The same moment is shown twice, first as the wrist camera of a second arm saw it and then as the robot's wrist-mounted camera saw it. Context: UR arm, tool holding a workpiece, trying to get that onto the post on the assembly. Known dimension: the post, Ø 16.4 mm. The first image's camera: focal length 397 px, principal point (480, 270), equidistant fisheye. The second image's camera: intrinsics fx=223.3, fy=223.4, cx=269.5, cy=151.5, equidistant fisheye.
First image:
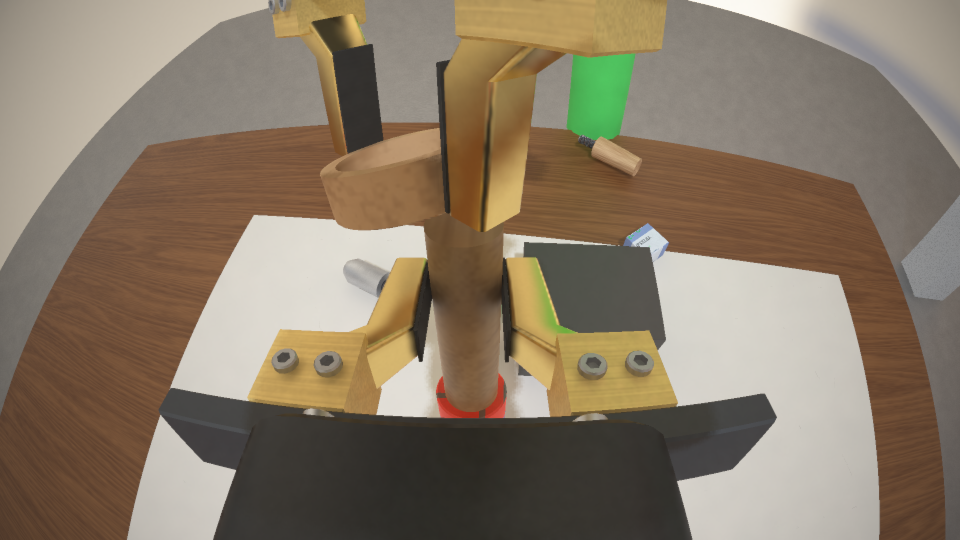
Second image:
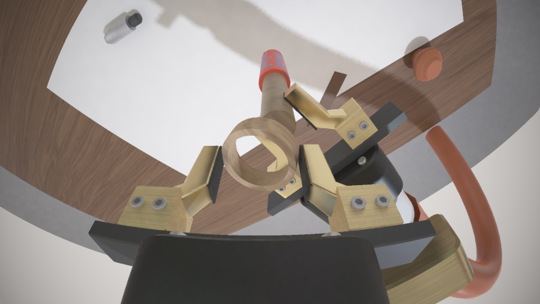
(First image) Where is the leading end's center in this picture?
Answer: (412, 194)
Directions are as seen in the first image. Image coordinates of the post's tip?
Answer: (463, 223)
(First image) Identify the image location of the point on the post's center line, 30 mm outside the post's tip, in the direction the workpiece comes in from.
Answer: (458, 76)
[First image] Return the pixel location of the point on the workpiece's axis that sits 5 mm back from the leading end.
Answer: (406, 170)
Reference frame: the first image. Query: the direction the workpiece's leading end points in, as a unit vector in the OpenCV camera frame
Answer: [0.18, 0.85, 0.49]
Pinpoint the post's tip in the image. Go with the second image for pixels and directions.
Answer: (278, 126)
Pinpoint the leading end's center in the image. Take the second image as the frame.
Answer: (263, 149)
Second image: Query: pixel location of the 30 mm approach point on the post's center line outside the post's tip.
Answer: (281, 170)
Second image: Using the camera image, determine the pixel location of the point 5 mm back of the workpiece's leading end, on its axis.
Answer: (260, 156)
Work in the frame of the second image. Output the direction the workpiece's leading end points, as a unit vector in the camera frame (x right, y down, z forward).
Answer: [0.23, -0.57, 0.79]
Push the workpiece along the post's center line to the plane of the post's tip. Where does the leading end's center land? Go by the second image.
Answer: (263, 140)
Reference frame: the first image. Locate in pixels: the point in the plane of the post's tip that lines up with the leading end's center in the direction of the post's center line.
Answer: (416, 225)
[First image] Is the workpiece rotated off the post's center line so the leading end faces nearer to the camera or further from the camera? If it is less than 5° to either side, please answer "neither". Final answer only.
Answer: nearer
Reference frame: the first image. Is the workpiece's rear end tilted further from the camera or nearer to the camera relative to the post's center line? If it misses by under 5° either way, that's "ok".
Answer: further
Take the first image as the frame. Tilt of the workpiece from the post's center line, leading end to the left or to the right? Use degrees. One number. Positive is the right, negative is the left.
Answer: 9
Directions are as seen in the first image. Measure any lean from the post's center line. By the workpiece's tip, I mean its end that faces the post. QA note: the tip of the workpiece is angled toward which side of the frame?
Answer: Right
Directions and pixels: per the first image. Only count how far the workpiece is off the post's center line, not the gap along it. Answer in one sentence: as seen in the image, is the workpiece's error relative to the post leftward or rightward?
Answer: Its error is leftward.
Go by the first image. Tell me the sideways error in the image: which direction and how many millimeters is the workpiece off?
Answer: Left, 9.7 mm
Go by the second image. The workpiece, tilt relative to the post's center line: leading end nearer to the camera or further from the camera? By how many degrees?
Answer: 0°
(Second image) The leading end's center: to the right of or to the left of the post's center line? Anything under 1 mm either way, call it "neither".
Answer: left
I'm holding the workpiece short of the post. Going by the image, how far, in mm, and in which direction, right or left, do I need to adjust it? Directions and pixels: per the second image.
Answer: 6.6 mm, right
